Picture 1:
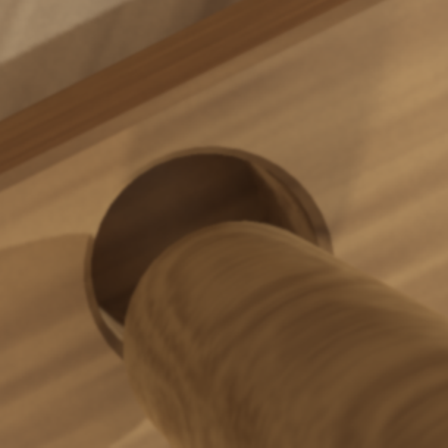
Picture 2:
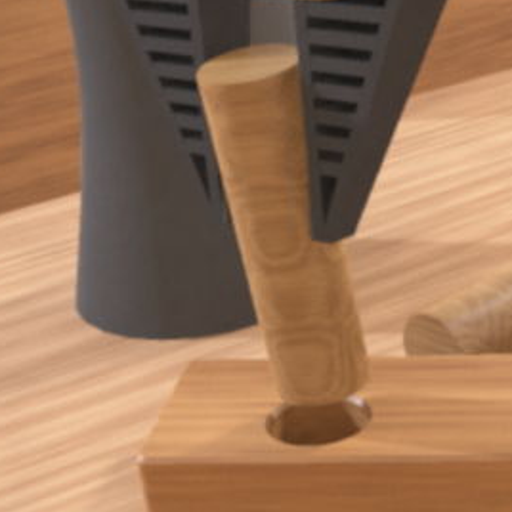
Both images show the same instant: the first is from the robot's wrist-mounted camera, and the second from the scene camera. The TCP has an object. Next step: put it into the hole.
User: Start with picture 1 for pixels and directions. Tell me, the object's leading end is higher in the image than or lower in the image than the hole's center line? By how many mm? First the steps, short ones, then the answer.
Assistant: Tip at (241, 343), hole at (209, 270)
Gap along the axis ≈ 9.0 mm
Pushed straight in, it lands at (209, 306)
Its miss has a component of 36.5 px down in the image
Scale that way ≈ 9.23 px/mm
Offset = 36.5 / 9.23 = 4.0 mm
=> Lower, 4.0 mm
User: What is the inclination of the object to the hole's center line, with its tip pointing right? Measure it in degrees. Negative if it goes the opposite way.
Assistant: -3
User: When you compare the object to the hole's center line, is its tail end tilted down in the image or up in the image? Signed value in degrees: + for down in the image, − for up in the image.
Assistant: -5
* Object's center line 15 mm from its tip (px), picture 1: (316, 403)
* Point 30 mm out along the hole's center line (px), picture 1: (341, 406)
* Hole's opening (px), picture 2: (318, 418)
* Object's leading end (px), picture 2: (323, 379)
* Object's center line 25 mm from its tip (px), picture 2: (302, 291)
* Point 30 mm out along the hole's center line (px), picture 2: (304, 309)
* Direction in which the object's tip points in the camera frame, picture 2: [0.17, 0.85, 0.50]
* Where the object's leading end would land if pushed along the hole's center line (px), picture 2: (327, 411)
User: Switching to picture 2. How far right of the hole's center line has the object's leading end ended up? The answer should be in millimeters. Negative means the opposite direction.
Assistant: 2.5
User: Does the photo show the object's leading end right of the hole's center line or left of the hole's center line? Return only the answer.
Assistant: Right
